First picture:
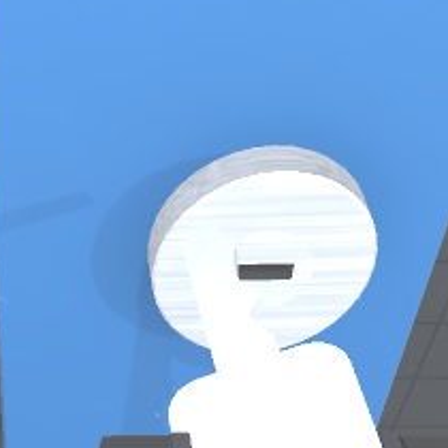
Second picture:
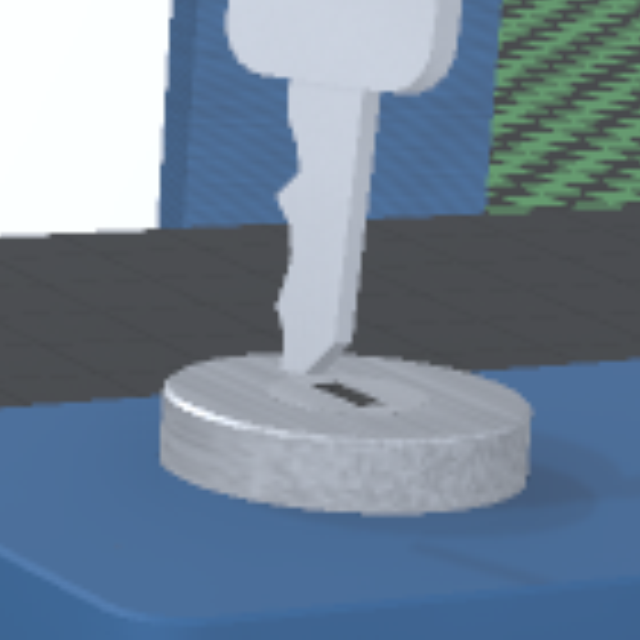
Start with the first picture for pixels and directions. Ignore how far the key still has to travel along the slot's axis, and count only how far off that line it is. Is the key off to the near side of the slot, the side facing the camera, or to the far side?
near
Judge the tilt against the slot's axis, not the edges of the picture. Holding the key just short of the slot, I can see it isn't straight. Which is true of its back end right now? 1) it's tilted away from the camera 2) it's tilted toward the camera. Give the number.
1
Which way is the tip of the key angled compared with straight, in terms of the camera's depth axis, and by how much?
Toward the camera, 7°
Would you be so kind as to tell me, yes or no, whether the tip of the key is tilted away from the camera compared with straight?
No
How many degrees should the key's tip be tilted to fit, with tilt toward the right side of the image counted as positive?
3°
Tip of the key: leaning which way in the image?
Left
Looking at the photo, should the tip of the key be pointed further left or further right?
It should be pointed further right.
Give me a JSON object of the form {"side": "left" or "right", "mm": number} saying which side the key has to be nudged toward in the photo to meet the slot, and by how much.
{"side": "right", "mm": 5.6}
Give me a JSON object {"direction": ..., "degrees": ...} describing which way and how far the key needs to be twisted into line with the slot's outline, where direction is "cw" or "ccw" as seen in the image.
{"direction": "cw", "degrees": 21}
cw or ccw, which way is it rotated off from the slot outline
ccw
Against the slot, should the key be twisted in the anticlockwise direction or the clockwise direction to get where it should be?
clockwise
